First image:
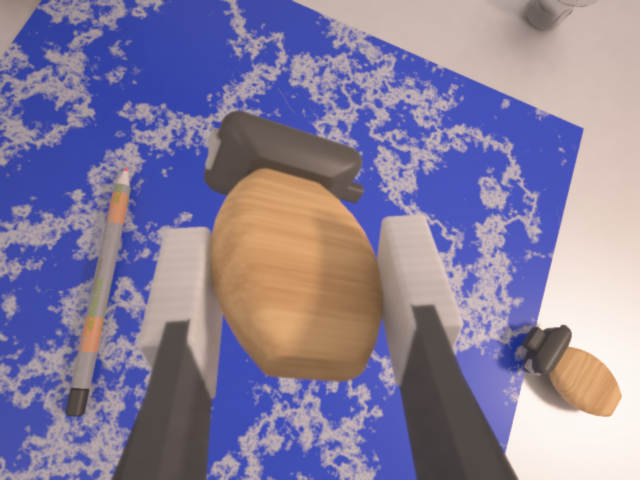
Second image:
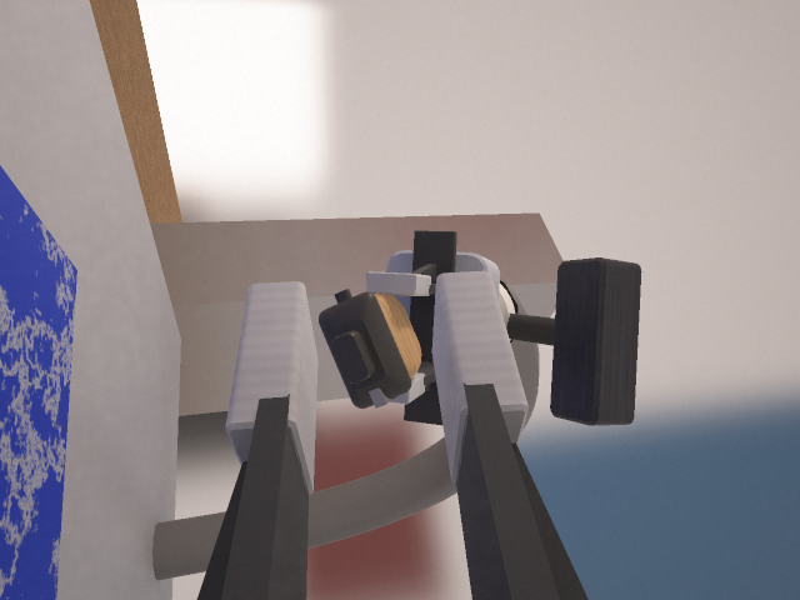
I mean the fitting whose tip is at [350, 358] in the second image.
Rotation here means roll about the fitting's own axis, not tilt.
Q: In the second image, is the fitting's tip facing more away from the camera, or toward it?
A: toward
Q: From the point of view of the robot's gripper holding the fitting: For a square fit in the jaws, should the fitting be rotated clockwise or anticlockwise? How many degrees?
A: 26° anticlockwise
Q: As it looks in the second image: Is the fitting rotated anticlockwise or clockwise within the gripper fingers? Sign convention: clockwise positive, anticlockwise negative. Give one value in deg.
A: -26
